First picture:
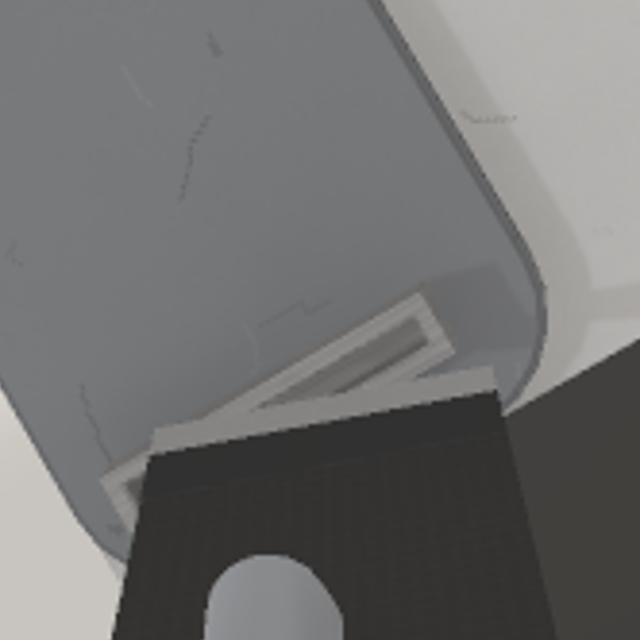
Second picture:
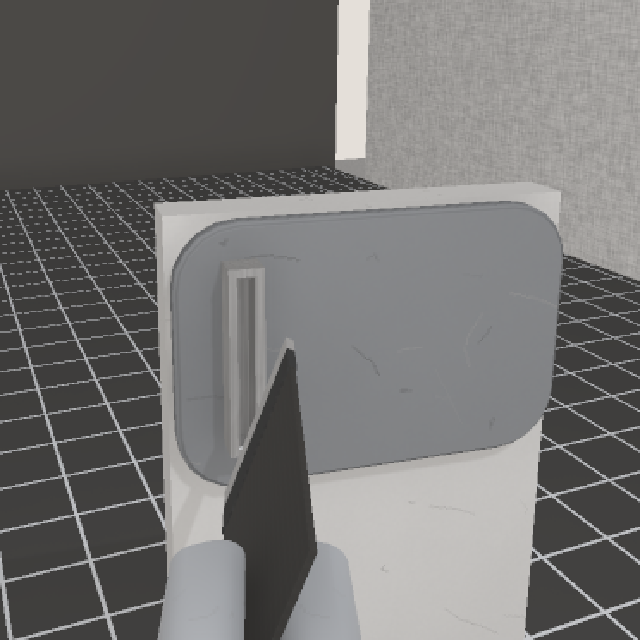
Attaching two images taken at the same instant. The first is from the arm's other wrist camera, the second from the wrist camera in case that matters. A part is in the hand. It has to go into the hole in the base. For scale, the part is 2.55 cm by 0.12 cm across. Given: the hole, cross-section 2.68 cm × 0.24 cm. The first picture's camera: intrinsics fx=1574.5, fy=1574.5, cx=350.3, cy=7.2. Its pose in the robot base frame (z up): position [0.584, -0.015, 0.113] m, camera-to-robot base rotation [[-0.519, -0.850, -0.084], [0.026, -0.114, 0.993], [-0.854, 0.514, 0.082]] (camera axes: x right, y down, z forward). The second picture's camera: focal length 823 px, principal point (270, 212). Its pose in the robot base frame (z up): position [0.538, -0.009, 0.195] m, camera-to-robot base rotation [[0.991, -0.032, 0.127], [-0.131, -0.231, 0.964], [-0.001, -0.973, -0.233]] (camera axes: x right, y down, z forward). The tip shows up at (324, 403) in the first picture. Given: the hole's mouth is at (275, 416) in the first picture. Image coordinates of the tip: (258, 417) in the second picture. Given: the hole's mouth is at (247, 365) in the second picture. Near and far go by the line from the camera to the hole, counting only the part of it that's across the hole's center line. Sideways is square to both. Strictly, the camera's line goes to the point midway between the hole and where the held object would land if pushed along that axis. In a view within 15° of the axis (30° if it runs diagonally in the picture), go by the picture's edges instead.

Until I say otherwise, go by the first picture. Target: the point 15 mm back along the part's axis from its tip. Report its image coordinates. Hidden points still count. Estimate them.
(324, 510)

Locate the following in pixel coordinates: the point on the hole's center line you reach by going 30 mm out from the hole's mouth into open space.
(204, 547)

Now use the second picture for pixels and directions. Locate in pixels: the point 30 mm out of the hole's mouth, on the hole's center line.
(309, 470)

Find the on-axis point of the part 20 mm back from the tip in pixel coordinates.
(258, 495)

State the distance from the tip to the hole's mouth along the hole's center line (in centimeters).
0.6

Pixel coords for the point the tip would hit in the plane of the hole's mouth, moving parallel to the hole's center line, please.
(247, 398)

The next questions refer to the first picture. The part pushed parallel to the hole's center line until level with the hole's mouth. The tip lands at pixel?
(333, 383)

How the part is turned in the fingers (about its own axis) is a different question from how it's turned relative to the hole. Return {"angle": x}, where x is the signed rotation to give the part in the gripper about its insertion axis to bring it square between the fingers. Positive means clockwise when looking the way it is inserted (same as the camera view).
{"angle": -20.3}

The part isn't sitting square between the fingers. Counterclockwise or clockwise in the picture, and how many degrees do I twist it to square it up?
Counterclockwise, 20.3°

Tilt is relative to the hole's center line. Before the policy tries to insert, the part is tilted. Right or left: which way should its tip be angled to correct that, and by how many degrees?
Right, 11.2 degrees

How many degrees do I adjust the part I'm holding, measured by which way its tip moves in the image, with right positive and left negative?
11.2°

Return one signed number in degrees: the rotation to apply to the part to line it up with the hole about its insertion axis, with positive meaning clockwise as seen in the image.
-20.3

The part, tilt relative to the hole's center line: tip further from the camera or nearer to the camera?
Nearer

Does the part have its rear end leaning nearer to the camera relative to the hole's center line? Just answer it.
No

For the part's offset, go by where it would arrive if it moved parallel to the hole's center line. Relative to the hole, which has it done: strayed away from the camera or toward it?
toward

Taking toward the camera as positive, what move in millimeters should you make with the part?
-4 mm

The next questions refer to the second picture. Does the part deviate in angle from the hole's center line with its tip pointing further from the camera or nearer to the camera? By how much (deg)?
7.1 degrees further

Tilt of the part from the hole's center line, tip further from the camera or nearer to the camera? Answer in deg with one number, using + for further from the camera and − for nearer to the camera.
7.1
